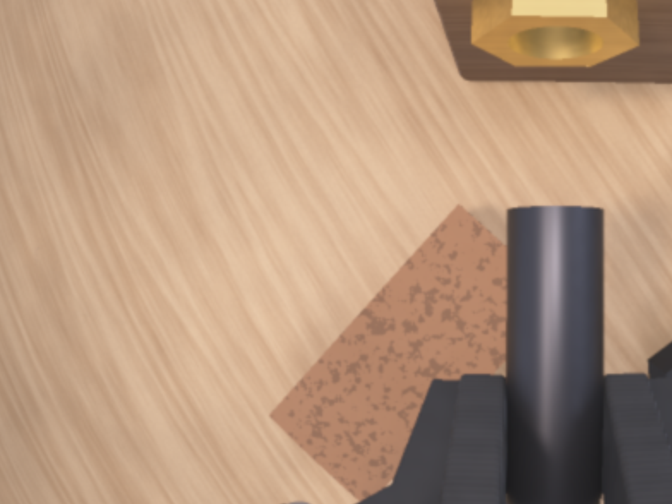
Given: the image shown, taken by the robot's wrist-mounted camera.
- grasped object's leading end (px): (555, 209)
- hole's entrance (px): (555, 43)
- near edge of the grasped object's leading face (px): (555, 205)
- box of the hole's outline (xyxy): [508, 26, 603, 58]
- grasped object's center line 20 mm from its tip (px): (555, 337)
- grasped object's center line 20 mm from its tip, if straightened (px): (555, 337)
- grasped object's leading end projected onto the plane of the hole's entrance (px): (554, 47)
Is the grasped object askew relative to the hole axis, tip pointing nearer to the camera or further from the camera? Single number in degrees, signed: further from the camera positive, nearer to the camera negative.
0
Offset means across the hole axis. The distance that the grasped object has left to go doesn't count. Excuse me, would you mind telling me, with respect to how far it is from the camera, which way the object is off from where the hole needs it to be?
Too far from the camera
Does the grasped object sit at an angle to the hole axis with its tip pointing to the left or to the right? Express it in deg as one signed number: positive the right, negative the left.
0
